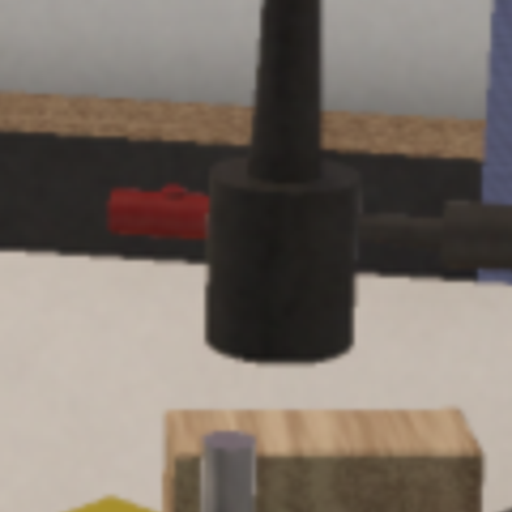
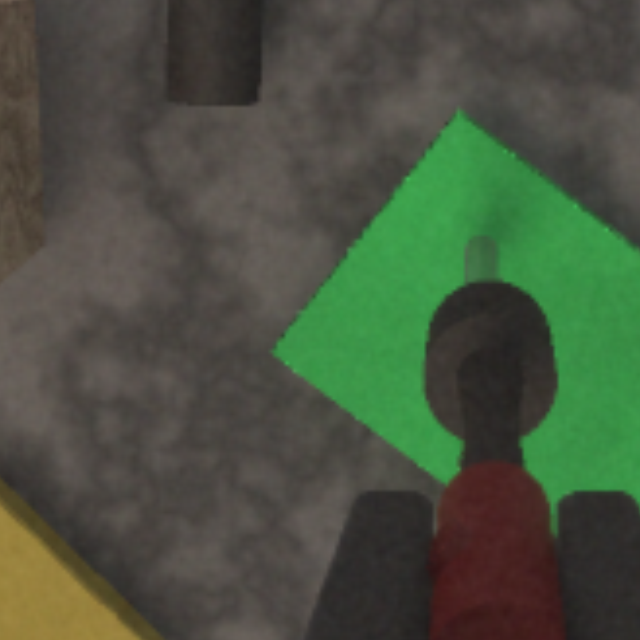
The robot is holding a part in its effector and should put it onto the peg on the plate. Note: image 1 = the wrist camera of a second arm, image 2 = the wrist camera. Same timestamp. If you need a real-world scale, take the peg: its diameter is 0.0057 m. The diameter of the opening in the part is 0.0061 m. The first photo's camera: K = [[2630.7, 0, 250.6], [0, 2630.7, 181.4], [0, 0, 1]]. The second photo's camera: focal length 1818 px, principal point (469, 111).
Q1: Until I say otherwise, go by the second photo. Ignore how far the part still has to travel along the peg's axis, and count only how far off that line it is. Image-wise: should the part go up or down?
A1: Down
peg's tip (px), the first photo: (229, 439)
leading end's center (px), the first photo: (278, 342)
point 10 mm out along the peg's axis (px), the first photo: (232, 349)
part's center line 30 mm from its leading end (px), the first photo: (289, 60)
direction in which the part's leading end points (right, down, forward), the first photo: [-0.03, 0.97, 0.25]
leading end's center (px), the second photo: (489, 340)
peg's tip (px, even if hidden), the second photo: (484, 355)
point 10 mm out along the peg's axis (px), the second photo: (484, 376)
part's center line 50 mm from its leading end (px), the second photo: (492, 468)
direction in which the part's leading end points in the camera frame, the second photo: [0.00, -0.12, 0.99]
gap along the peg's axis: 10.9 mm
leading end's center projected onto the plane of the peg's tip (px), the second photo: (488, 320)
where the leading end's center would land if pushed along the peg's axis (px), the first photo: (275, 441)
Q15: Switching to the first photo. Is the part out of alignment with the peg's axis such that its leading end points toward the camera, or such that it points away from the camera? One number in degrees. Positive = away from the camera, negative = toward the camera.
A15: 0
